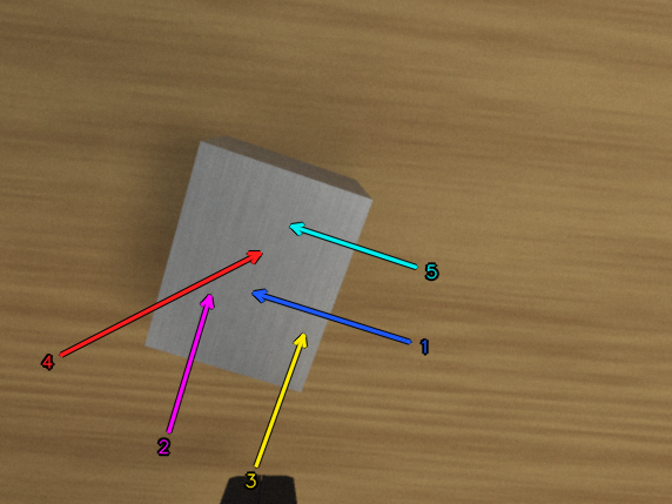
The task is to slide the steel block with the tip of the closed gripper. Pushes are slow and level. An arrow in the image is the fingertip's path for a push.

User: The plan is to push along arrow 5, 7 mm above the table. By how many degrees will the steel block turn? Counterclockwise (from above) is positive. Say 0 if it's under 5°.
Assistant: 24
